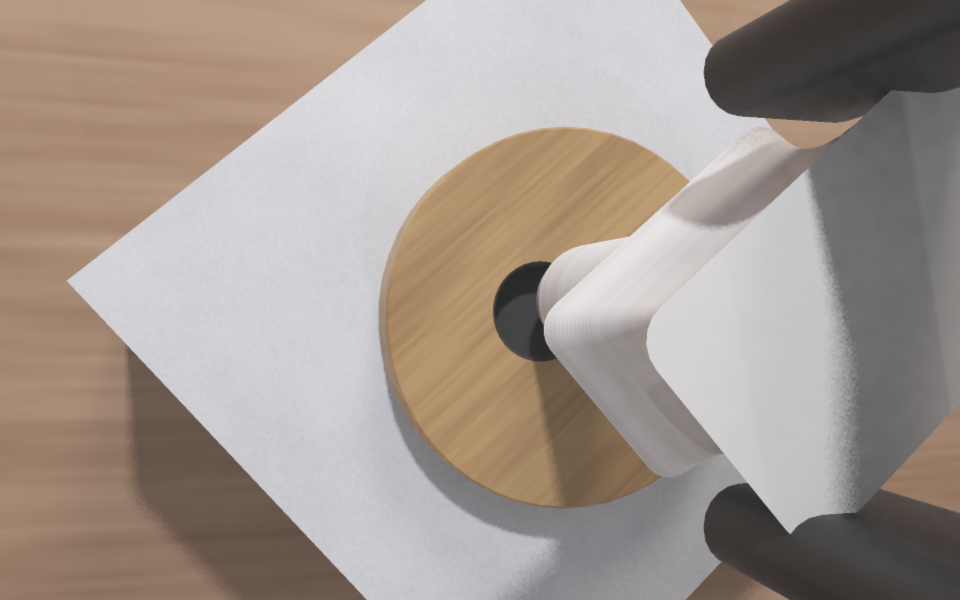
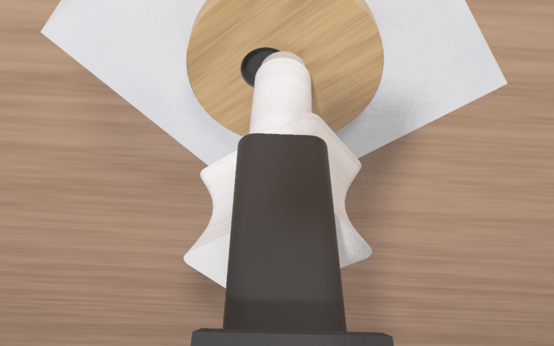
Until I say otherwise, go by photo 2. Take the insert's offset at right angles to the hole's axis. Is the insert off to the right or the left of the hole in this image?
The right
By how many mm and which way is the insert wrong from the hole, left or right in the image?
6.3 mm right
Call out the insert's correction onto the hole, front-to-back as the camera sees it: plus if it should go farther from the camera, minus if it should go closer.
+1.8 mm
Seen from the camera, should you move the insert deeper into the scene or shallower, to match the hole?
Deeper
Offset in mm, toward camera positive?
1.8 mm
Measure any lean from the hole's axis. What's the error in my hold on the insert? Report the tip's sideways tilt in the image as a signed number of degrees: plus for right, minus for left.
2°
